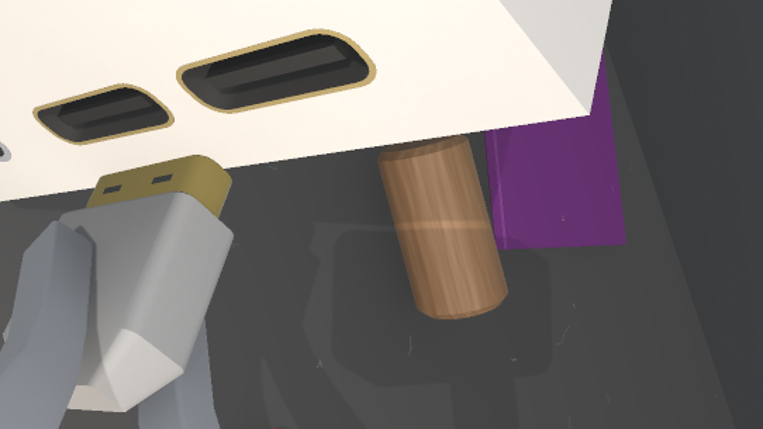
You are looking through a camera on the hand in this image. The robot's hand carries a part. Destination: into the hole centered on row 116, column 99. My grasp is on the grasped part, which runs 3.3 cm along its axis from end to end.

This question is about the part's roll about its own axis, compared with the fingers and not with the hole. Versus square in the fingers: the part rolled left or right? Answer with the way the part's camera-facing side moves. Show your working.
Across its leading end, its midline runs from (145, 164) to (179, 195)
Square in the fingers, that would run from (142, 165) to (182, 194)
So it's rolled about 11° right
=> Right
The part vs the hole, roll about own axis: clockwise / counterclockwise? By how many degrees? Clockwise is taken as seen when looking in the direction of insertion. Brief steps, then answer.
Across its leading end, its midline runs from (145, 164) to (179, 195)
Matched to the hole, that would run from (145, 164) to (179, 194)
So it's rolled about 1° clockwise
=> Clockwise, 1°
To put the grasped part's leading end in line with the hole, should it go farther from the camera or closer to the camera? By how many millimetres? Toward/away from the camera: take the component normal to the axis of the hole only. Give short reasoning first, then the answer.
Leading end at (162, 179), hole at (99, 116)
Gap along the axis ≈ 0.9 mm
Pushed straight in, it lands at (165, 174)
Its miss has a component of 24.2 px farther from the camera
Scale that way ≈ 3.21 px/mm
Offset = 24.2 / 3.21 = 7.5 mm
=> Closer, 7.5 mm
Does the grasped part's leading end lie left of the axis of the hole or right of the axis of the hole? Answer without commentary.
Right
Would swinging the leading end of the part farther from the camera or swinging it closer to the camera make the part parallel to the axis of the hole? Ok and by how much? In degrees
Closer, 4°
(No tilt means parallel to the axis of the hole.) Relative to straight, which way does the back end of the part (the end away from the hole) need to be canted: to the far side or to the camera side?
Far side
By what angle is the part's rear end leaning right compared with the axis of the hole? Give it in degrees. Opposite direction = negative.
0
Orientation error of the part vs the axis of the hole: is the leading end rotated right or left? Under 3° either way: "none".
none
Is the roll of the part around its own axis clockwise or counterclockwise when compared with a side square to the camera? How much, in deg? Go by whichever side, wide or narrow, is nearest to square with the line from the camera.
Clockwise, 34°
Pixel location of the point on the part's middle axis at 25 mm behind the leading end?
(92, 340)
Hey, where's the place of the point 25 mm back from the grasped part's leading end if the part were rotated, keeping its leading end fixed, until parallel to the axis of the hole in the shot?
(89, 344)
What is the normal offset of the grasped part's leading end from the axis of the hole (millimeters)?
13.7 mm
